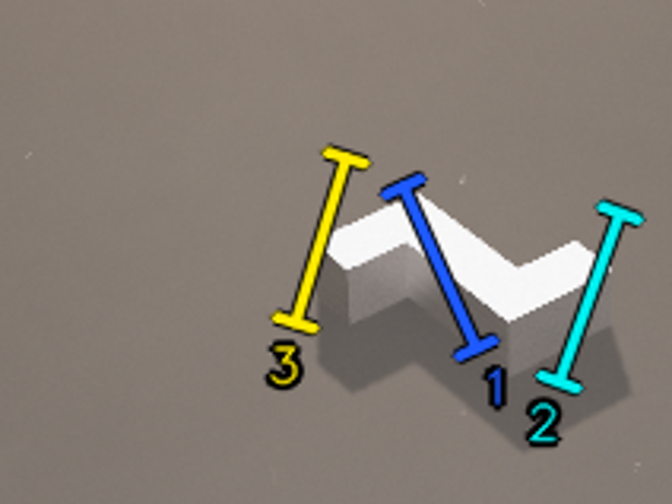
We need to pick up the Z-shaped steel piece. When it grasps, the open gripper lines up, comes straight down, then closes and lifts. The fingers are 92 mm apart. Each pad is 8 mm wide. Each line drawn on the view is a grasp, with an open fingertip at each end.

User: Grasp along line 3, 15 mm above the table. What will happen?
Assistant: A finger catches its edge, and pushes it aside.
